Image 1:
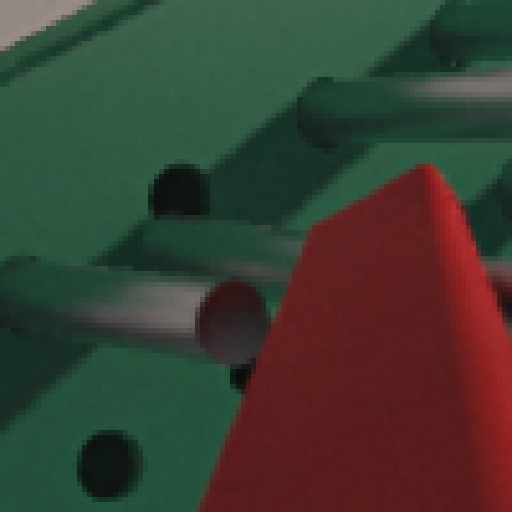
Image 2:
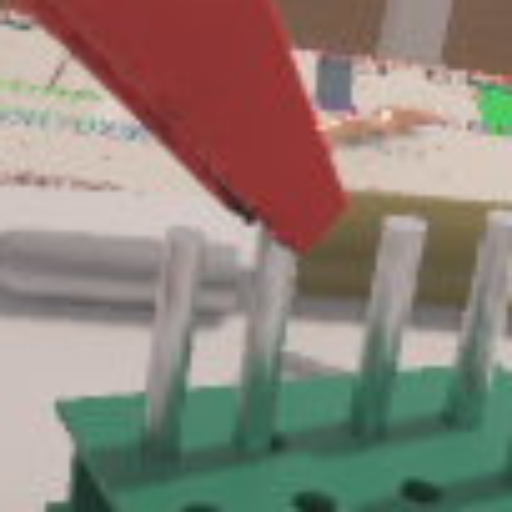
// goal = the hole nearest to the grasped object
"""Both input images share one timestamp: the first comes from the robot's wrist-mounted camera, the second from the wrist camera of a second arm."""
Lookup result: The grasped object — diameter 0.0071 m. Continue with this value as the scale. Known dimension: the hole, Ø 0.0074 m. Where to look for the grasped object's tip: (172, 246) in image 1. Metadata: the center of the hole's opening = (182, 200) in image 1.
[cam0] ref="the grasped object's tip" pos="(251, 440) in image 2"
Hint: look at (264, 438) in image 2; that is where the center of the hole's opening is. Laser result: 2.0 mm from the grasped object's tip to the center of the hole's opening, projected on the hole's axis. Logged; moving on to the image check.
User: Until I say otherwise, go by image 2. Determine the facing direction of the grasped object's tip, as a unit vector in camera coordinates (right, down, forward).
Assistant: [-0.05, 0.88, 0.47]
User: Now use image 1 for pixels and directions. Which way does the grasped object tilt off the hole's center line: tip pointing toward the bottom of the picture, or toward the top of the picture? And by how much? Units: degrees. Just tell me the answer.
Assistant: 3° up
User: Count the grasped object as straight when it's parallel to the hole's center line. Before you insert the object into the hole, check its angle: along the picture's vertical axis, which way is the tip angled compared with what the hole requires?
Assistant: Up
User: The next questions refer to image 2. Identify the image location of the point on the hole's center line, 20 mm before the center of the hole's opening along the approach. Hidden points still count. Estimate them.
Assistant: (280, 340)
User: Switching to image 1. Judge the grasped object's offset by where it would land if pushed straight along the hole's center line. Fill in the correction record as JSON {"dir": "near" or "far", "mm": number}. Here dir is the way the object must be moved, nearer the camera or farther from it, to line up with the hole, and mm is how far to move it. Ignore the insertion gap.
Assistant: {"dir": "far", "mm": 2.0}
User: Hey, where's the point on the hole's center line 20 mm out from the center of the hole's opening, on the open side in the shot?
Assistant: (282, 202)
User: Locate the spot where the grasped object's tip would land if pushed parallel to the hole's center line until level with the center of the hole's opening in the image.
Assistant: (163, 246)
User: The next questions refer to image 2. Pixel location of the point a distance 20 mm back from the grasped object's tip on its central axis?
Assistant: (264, 343)
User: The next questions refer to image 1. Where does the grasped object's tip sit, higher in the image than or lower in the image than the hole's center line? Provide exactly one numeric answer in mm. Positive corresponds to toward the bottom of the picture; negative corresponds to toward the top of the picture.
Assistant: +4.9
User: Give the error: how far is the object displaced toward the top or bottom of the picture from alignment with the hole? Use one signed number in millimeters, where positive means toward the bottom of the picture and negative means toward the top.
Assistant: +4.9 mm
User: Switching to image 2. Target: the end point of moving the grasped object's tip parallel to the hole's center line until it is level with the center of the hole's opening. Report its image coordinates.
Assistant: (249, 450)
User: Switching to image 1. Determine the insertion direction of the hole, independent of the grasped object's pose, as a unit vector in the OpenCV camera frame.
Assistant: [-0.59, 0.12, 0.80]
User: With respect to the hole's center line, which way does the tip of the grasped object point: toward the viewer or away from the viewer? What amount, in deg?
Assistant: 1° away
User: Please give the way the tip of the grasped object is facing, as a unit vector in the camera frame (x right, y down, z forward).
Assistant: [-0.57, 0.07, 0.82]
